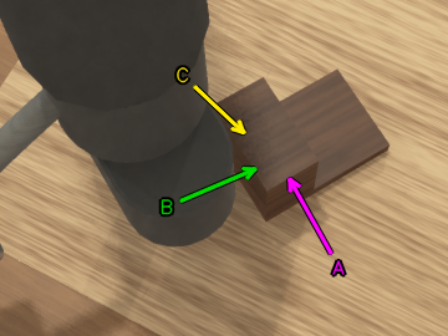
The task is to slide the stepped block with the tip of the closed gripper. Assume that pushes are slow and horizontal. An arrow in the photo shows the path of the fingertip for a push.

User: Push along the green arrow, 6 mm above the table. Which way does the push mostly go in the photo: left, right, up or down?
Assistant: right

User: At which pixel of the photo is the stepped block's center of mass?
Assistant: (277, 146)

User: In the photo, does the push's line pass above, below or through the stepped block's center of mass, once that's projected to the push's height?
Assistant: Through it

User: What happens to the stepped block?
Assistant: It slides along with almost no turn.
